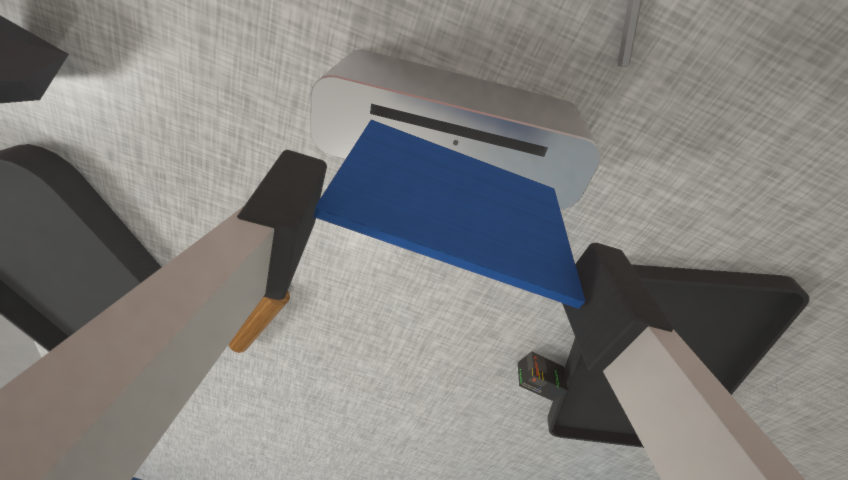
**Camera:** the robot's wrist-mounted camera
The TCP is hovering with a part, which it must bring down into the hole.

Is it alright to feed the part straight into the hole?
No. Turn the part 7° counterclockwise, as seen from its tail end. Move the part 3 mm left and 2 mm to the near side. Then guide it straight in.
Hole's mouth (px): [458, 130]
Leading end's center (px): [463, 158]
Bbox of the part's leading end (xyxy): [369, 119, 554, 194]
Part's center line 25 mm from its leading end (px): [459, 196]
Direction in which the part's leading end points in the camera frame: [0.13, -0.60, 0.79]
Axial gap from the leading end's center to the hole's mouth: 18 mm
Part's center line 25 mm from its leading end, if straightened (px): [459, 196]
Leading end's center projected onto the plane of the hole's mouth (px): [465, 136]
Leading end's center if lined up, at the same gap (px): [455, 151]
